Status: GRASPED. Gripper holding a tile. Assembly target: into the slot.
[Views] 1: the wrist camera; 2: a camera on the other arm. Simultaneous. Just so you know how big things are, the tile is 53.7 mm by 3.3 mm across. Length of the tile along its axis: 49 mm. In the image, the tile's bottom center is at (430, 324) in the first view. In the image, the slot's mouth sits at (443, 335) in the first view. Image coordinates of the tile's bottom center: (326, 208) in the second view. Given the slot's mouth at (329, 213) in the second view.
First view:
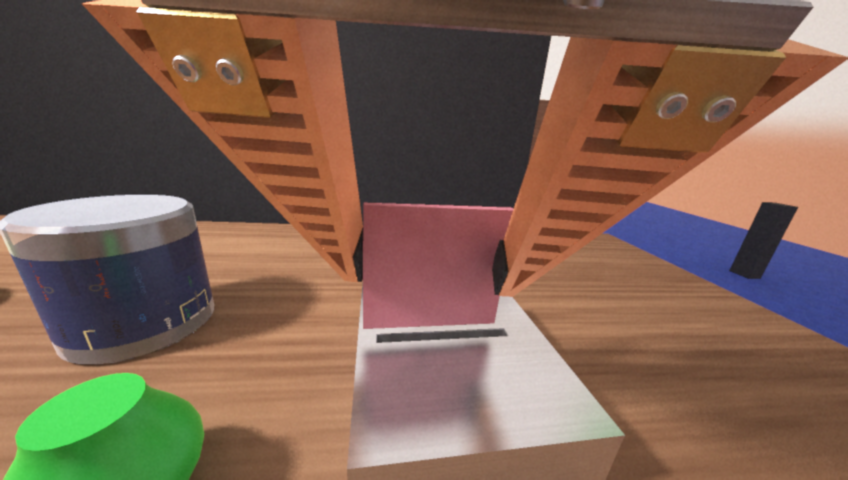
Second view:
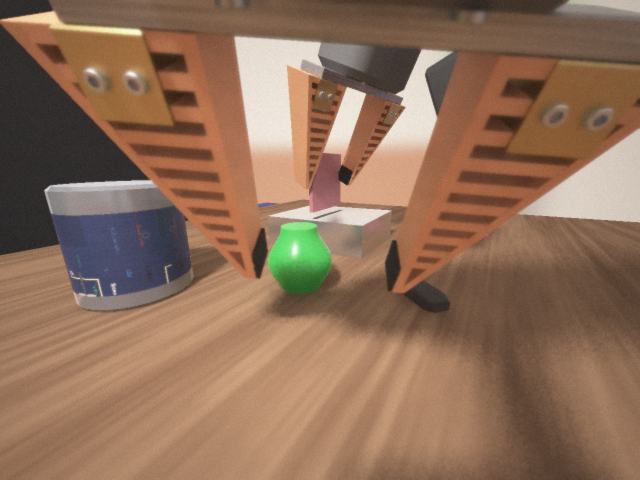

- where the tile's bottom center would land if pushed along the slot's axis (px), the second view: (326, 214)

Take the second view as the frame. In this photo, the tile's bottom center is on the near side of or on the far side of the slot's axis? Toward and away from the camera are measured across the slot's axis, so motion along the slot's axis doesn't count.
near side

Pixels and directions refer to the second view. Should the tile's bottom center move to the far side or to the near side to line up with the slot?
far side
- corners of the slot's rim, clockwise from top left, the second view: (311, 218), (339, 209), (343, 209), (316, 219)
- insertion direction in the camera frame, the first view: [-0.07, 0.94, 0.35]
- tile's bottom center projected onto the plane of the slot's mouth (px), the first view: (429, 336)
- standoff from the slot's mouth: 6.1 mm

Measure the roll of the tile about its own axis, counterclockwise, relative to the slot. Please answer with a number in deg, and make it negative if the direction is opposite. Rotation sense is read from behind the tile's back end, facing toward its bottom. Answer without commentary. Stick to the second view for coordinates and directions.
0.6

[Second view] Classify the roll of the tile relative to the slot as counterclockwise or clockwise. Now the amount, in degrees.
counterclockwise, 0.6 degrees
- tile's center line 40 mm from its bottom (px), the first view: (440, 230)
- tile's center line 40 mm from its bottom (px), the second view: (326, 163)

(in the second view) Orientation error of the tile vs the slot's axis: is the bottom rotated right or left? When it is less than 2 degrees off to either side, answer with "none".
none
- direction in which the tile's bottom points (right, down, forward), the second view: [0.01, 0.97, 0.26]

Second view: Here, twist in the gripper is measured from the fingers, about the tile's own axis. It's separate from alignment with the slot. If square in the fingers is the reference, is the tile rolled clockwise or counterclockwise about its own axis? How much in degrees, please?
counterclockwise, 12.9 degrees

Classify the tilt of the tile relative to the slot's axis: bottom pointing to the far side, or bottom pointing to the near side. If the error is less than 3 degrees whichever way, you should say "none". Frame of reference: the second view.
none
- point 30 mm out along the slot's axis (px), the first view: (450, 270)

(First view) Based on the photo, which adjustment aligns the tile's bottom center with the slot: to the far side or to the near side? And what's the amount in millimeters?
far side, 1.8 mm

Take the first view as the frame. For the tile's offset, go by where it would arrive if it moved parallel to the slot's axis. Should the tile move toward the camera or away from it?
away
